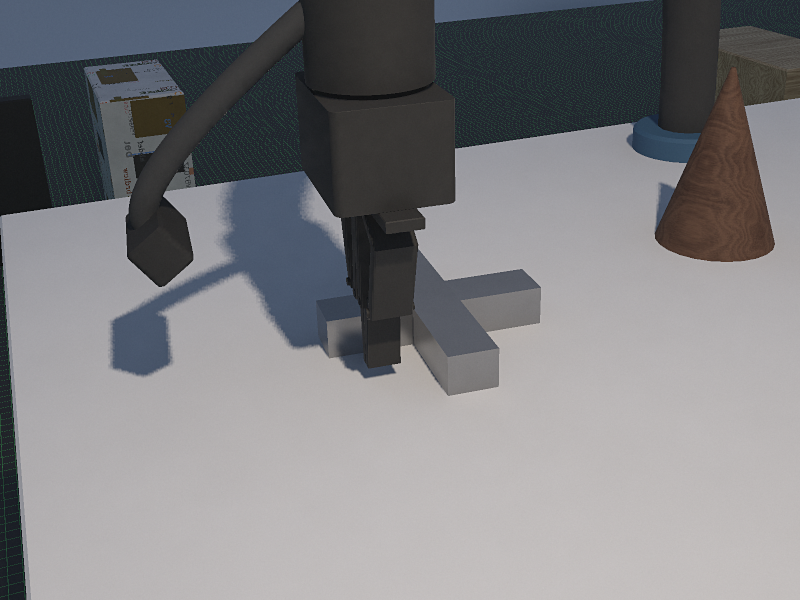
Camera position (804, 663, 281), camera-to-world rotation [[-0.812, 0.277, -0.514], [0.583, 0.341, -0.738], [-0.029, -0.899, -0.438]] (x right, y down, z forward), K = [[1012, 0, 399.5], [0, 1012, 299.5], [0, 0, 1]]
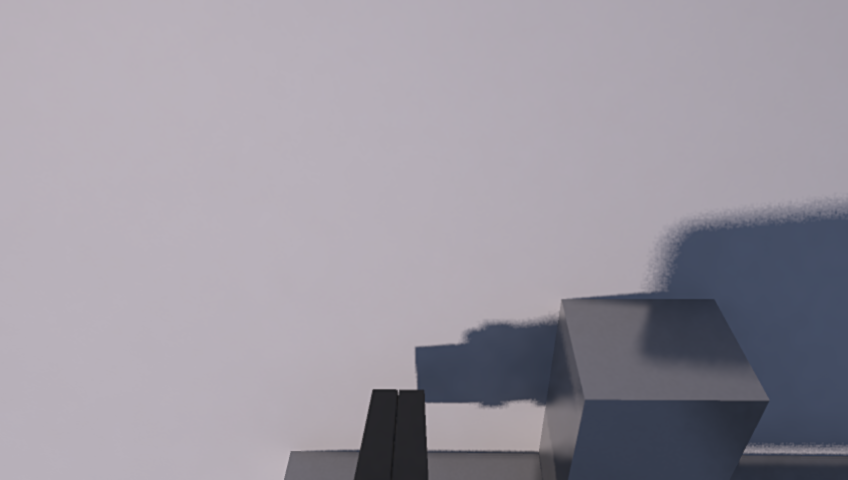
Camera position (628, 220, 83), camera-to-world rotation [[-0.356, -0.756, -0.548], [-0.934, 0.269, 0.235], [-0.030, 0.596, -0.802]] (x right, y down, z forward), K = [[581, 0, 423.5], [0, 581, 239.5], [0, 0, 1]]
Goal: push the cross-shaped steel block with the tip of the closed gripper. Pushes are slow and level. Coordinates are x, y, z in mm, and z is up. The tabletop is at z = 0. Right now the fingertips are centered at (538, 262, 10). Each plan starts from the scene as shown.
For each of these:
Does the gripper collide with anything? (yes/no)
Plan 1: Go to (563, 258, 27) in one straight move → no
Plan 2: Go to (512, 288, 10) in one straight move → yes
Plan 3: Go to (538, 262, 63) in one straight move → no
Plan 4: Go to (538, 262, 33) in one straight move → no
